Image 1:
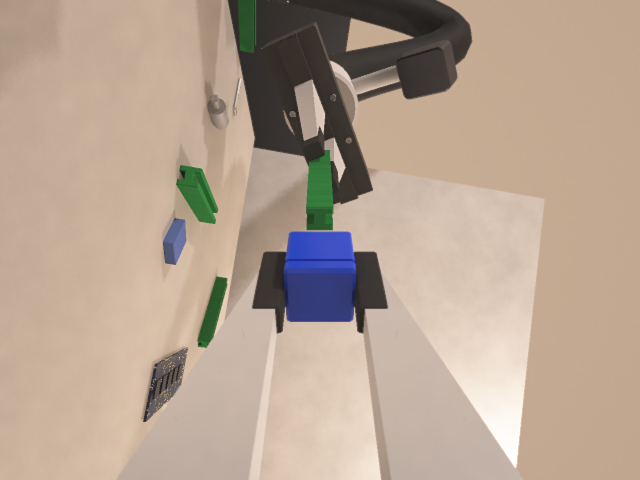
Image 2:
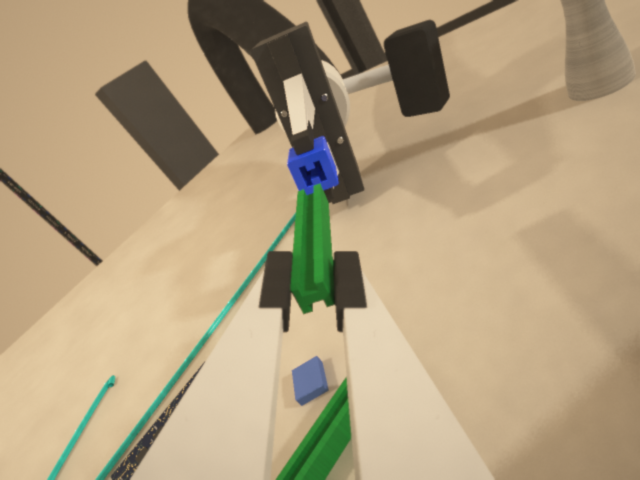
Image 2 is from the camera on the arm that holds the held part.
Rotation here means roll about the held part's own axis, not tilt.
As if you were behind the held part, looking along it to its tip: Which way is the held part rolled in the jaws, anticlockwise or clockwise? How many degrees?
22° anticlockwise
